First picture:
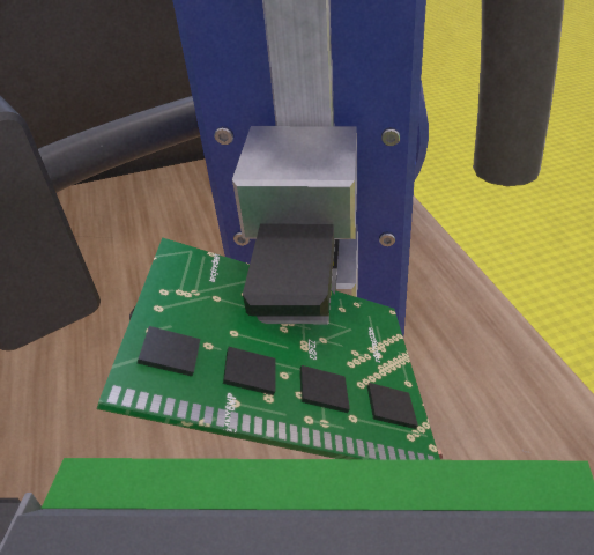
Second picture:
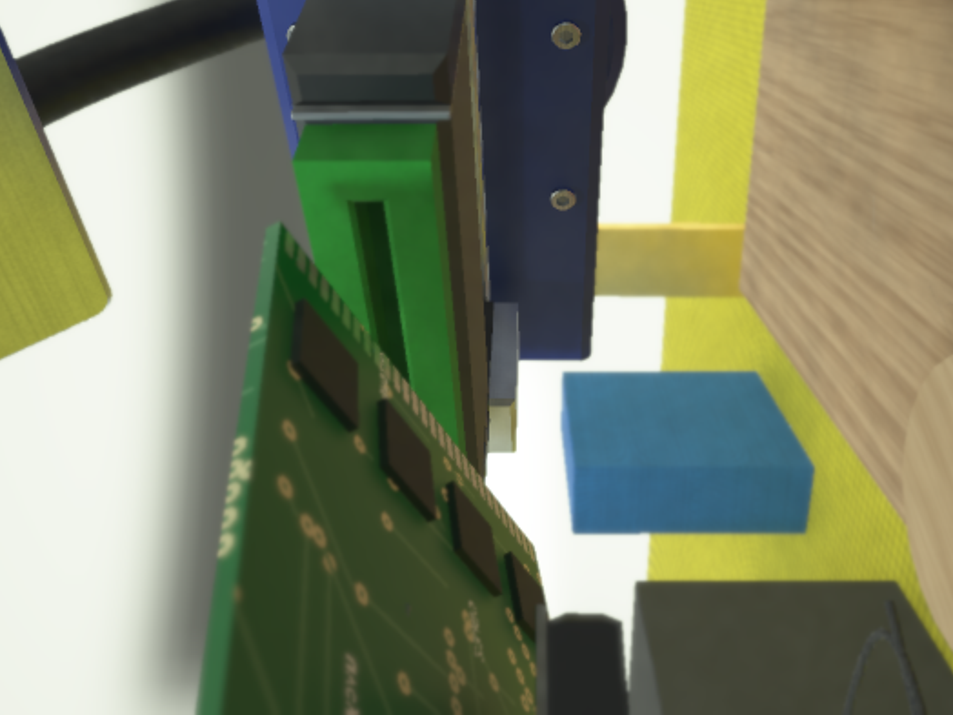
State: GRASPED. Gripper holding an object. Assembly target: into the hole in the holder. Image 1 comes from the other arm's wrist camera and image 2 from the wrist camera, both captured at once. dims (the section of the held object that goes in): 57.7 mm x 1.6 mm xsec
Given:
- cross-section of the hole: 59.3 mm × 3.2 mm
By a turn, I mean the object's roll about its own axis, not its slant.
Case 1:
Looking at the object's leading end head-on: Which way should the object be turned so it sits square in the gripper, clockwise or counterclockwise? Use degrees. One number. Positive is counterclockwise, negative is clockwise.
25
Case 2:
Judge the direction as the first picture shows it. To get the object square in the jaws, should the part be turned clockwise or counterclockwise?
Counterclockwise
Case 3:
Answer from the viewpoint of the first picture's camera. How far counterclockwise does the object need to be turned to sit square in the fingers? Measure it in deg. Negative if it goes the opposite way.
25
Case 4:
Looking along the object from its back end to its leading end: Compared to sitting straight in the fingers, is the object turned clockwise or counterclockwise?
Counterclockwise
